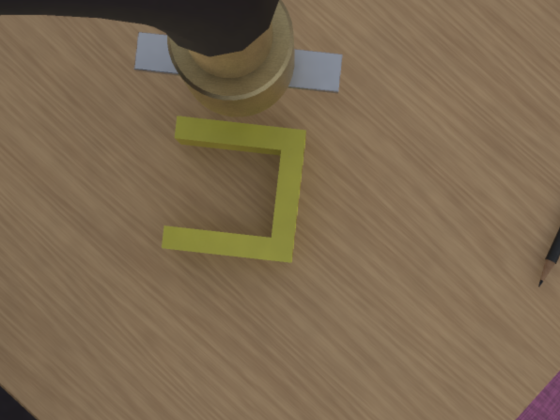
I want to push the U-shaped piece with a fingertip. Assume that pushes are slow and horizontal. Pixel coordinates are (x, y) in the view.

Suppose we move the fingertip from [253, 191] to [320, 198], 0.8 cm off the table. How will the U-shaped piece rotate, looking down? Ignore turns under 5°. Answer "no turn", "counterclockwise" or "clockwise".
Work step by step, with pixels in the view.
In the view, it goes mostly right.
The center of mass is at [248, 192].
The push's line passes through the center of mass.
Pushing right, through the center of mass, slides it with almost no turn.
Answer: no turn
